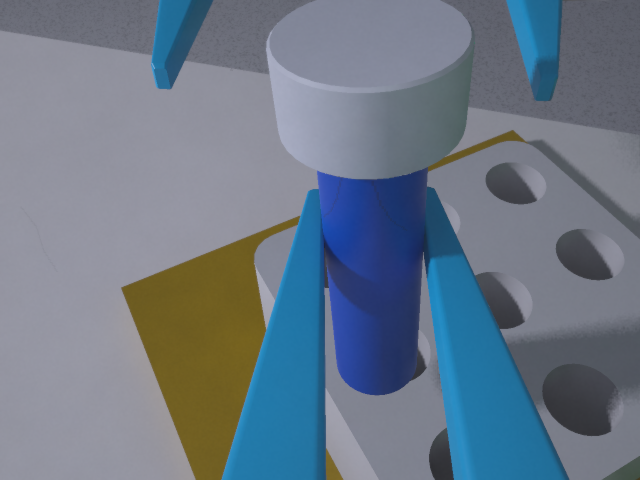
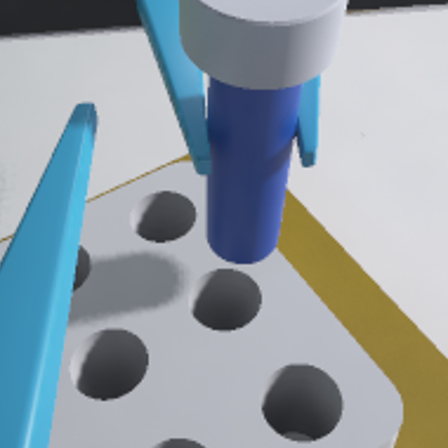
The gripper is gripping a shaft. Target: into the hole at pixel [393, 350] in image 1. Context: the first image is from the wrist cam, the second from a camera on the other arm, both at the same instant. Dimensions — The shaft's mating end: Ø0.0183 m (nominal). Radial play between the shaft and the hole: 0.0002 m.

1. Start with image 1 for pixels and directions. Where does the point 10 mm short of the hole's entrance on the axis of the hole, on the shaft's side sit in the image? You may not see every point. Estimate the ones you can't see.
(396, 329)
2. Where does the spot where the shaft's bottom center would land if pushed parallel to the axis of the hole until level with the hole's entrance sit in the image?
(374, 387)
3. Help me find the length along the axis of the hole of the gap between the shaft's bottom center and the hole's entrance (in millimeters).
13.4
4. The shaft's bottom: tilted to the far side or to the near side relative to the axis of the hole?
Near side
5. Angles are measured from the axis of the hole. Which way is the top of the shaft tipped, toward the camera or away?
away
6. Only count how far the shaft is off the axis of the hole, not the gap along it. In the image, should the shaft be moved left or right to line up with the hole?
Right
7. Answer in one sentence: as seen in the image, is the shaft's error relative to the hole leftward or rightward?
Its error is leftward.
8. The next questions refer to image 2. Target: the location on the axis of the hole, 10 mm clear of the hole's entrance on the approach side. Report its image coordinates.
(223, 276)
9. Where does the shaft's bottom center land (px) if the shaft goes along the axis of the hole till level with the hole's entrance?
(242, 264)
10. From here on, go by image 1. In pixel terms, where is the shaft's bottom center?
(376, 360)
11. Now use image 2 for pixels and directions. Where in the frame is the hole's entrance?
(225, 298)
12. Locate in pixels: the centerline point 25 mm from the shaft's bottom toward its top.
(247, 171)
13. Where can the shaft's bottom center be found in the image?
(242, 233)
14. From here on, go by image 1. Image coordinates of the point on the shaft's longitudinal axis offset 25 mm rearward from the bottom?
(374, 289)
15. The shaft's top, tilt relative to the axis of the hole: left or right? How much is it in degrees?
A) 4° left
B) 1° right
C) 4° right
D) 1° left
A
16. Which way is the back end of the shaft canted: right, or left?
It's canted left.
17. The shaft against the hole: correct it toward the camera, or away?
away
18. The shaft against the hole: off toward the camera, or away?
toward the camera
